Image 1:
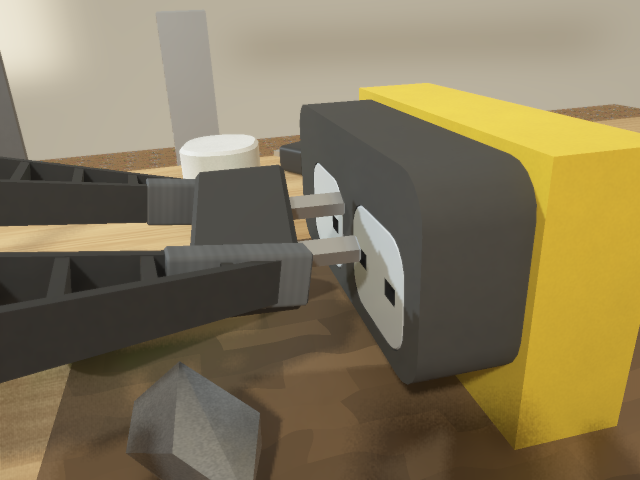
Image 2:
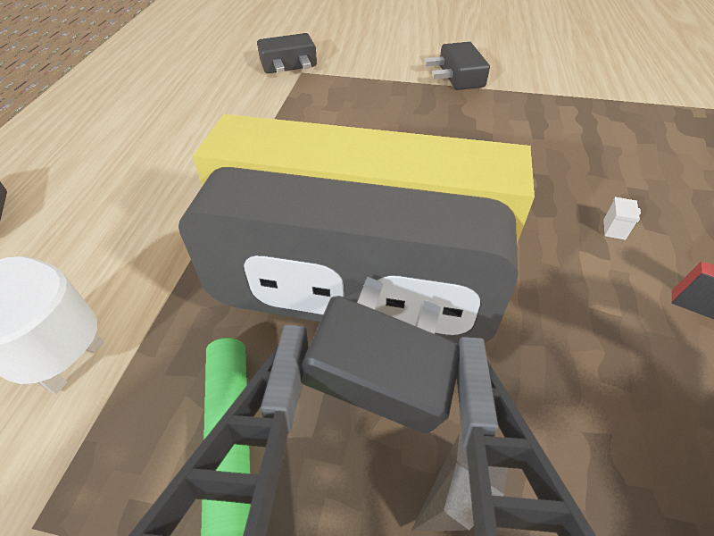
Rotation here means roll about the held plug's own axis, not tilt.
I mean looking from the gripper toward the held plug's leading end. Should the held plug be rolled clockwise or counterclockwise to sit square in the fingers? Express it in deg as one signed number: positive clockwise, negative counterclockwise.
-14
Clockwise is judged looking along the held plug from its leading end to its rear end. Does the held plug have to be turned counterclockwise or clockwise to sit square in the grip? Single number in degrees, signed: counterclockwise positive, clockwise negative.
-14
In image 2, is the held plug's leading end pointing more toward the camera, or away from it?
Away
